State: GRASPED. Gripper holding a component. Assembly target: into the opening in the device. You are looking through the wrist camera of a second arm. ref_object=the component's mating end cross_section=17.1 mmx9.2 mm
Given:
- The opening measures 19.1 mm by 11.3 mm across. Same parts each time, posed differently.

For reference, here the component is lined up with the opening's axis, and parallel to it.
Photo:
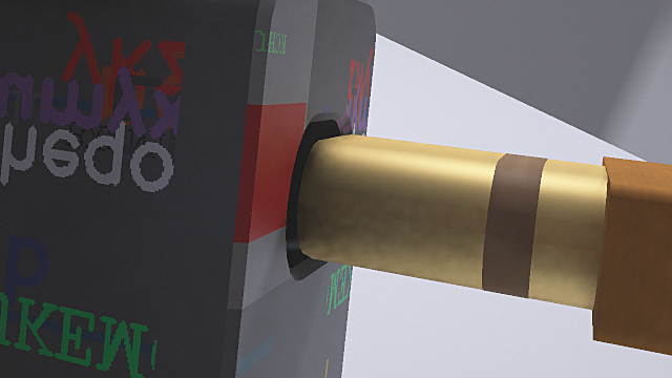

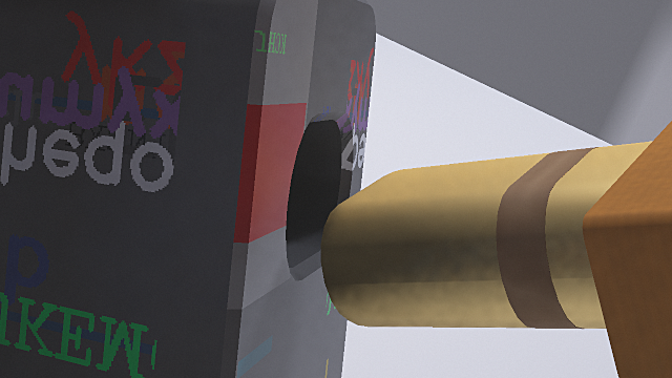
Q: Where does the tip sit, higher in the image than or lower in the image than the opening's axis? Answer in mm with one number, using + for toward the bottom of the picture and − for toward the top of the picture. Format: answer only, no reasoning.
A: 3.4

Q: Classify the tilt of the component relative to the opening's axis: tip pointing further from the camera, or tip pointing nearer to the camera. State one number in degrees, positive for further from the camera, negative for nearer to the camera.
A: 20

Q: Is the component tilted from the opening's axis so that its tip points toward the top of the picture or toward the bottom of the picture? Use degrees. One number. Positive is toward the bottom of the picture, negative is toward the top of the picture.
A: 12

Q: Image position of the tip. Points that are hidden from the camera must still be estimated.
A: (375, 244)

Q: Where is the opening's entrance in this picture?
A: (323, 191)

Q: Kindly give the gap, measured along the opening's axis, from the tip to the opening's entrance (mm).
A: 4.8 mm

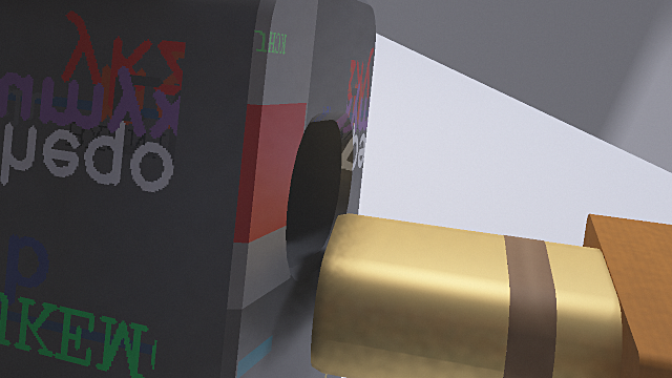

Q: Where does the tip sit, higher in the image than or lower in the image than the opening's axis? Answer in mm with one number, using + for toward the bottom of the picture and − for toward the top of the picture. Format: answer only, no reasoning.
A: 7.4

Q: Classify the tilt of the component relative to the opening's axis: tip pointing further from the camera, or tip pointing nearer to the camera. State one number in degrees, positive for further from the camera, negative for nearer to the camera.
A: -7

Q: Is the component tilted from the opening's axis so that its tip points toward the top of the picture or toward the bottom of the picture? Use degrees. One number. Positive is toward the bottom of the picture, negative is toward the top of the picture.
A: 1

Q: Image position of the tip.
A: (326, 286)

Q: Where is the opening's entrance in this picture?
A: (323, 191)

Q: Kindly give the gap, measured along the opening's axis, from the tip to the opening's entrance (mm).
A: 1.2 mm

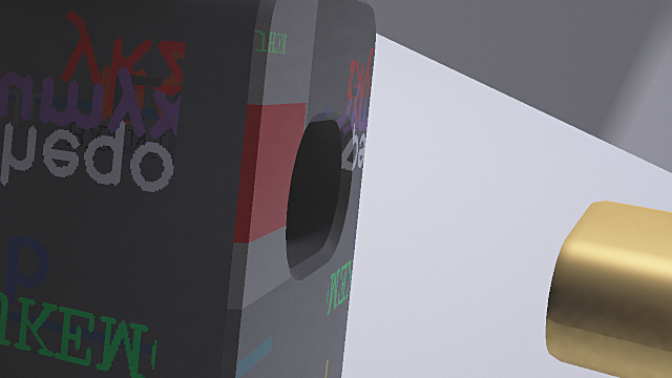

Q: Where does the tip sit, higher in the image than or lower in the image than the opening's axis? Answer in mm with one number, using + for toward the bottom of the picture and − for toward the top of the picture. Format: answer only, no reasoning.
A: 3.3

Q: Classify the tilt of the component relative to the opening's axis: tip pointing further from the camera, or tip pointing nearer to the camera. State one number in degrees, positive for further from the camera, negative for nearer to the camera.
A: 10

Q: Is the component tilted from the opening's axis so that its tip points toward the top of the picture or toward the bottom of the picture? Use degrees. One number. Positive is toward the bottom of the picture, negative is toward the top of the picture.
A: -3

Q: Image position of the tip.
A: (574, 274)

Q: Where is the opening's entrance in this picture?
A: (323, 191)

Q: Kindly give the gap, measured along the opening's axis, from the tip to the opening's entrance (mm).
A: 18.8 mm

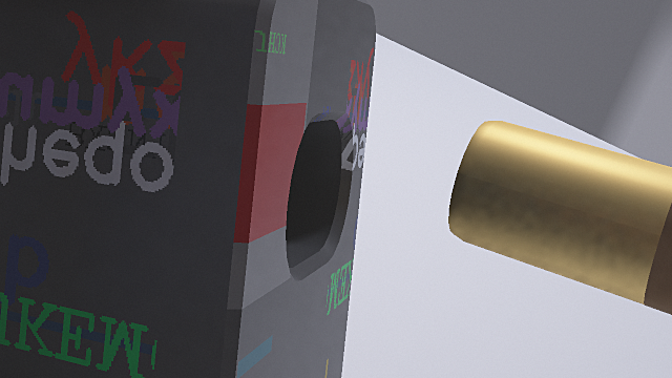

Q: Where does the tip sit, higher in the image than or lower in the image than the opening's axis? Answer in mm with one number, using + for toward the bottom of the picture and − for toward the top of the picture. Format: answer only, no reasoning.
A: -2.6

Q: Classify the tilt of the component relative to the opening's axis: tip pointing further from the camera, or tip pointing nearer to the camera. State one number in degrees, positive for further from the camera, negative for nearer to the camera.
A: 9

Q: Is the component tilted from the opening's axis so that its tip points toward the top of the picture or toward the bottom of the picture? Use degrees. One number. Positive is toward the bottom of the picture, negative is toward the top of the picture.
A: -10

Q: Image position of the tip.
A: (483, 181)

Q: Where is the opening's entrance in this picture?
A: (323, 191)

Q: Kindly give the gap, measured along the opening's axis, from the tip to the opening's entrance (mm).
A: 11.9 mm

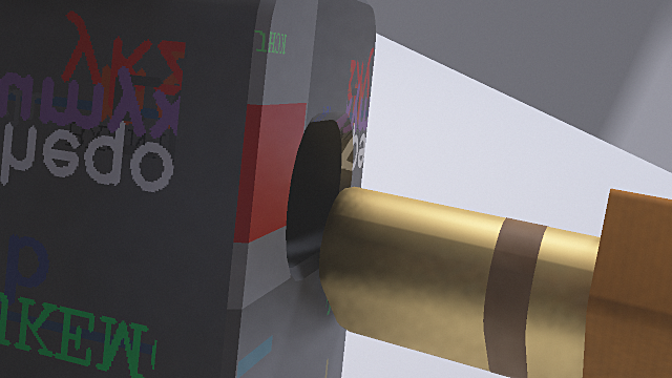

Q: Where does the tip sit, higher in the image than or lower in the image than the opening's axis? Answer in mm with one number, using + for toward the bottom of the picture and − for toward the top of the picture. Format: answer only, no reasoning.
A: 5.2

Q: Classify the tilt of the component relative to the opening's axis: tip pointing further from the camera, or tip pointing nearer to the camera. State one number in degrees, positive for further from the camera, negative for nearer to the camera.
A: 4

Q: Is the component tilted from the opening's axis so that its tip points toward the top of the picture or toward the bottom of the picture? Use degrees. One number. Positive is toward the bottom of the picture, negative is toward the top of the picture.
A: -3

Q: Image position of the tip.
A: (344, 259)

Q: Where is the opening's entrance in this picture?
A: (323, 191)

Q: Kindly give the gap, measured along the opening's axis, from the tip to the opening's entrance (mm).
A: 0.7 mm

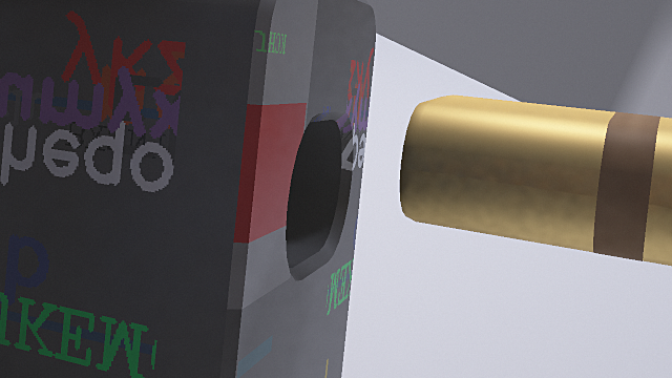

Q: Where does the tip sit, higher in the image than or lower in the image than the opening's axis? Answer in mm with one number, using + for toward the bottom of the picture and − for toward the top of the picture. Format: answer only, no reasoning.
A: -4.1

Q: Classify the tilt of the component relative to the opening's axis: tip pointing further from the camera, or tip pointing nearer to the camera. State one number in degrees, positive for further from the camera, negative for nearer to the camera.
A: 4

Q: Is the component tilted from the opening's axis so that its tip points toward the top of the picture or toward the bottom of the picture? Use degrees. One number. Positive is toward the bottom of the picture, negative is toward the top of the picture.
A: -1

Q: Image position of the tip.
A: (426, 154)

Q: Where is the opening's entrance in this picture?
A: (323, 191)

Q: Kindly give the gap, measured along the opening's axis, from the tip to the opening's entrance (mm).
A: 7.3 mm

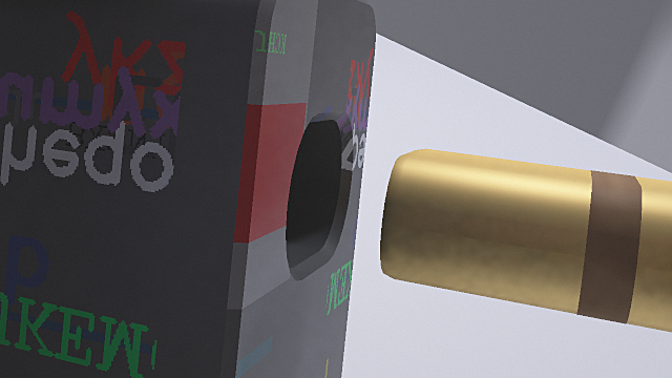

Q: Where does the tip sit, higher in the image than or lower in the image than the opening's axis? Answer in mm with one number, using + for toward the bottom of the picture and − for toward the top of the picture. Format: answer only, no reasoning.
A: 0.4

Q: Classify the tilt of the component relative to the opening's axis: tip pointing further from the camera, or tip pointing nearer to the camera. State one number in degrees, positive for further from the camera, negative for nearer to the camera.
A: 0

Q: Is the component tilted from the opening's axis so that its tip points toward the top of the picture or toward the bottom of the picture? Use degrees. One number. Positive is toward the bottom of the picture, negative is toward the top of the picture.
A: 0

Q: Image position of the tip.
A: (401, 208)

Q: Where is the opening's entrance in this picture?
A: (323, 191)

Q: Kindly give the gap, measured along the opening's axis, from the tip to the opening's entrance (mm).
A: 6.2 mm
